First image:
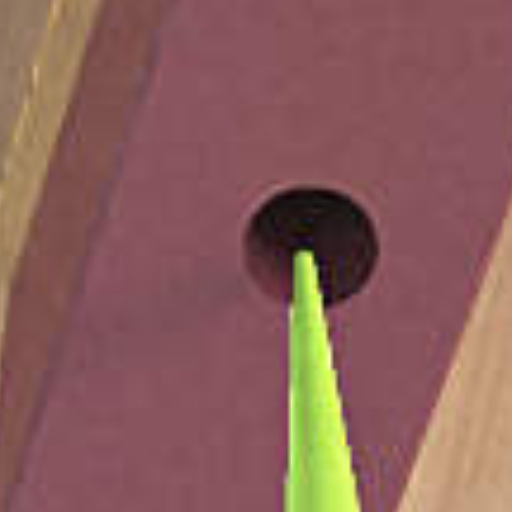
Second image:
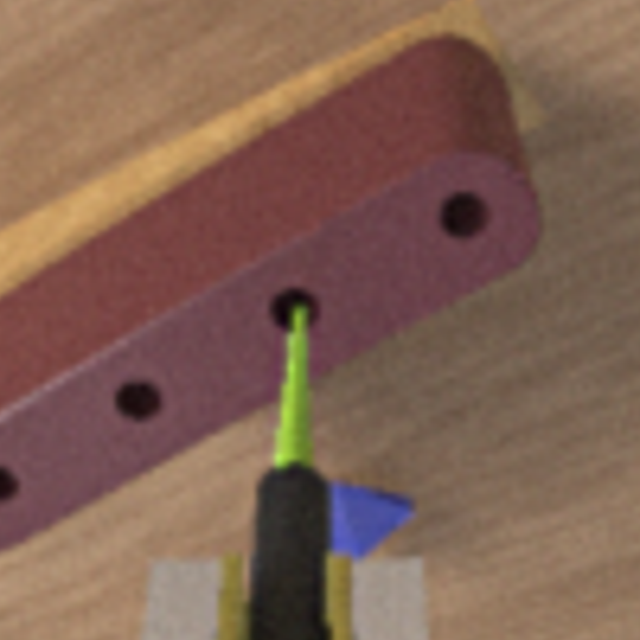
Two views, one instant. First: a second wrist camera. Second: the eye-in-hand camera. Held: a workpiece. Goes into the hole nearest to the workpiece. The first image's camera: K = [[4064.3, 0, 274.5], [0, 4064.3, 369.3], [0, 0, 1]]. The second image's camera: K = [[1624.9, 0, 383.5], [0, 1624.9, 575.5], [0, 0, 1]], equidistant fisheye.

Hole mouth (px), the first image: [310, 248]
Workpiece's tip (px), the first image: [303, 260]
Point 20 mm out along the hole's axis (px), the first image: [313, 405]
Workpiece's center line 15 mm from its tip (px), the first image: [312, 383]
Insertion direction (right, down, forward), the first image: [0.00, -0.44, 0.90]
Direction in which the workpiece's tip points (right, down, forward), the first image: [-0.03, -0.46, 0.89]
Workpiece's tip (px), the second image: [300, 309]
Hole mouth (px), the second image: [295, 310]
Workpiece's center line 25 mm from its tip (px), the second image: [297, 392]
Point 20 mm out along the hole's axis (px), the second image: [293, 380]
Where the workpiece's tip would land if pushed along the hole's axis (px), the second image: [300, 308]
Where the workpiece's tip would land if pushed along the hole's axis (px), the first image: [303, 259]
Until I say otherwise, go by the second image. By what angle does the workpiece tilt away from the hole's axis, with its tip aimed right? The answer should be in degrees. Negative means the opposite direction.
0
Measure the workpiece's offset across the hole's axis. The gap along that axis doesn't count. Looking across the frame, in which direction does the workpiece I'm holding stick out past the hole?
To the right.
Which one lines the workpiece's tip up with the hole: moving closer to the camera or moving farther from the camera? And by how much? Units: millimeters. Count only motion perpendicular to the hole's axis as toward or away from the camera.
0.3 mm farther
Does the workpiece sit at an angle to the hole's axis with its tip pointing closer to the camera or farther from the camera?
Farther
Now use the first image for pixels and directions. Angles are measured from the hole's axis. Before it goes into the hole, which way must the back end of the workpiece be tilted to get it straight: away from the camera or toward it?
The back end must be tilted 2° toward the camera.
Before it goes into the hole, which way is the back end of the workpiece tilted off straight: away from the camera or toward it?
The back end is tilted 2° away from the camera.
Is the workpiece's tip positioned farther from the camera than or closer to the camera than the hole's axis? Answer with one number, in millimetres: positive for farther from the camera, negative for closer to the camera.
+0.7
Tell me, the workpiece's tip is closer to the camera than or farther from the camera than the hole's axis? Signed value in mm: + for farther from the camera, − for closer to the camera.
+0.7
